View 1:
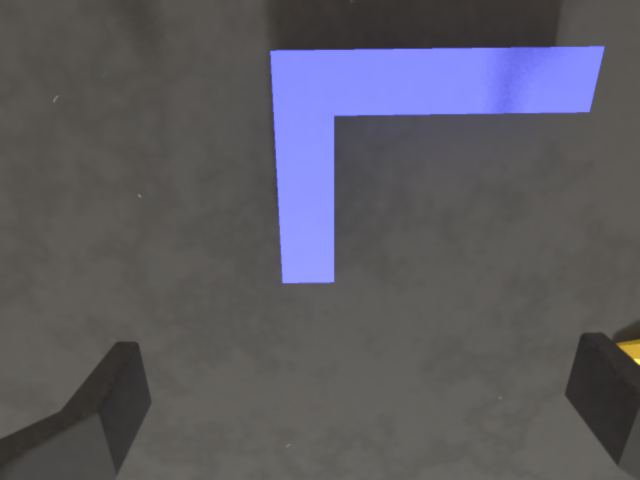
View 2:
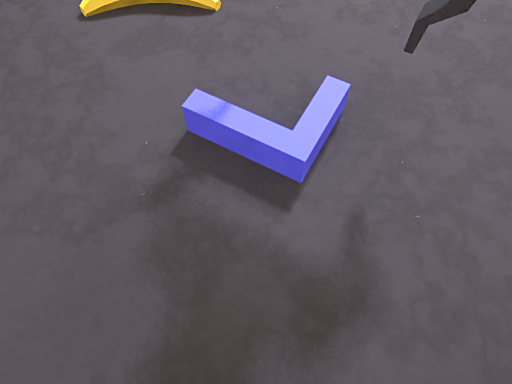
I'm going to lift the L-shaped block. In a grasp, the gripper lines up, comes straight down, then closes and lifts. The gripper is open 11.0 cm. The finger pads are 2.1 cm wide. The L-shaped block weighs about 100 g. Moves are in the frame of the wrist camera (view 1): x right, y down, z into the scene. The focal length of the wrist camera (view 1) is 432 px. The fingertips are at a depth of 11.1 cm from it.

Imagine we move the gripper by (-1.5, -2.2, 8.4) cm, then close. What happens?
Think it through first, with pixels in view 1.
Open fingertips: (187, 266) and (430, 262)
Their height above the table: 1.1 cm
Way in: clear.
The fingers overlap it by 2.1 cm from their tips.
Width at the pads: 2.0 cm
Once gripped, the pads press on it head-on.
Weight: about 100 g
Center of mass: (377, 124), 6.4 cm horizontally from the middle of where it's gripped
The pads can hold that.
Answer: It's held firmly, and lifts cleanly.

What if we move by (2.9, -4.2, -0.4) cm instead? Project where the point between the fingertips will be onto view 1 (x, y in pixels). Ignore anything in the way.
(476, 206)
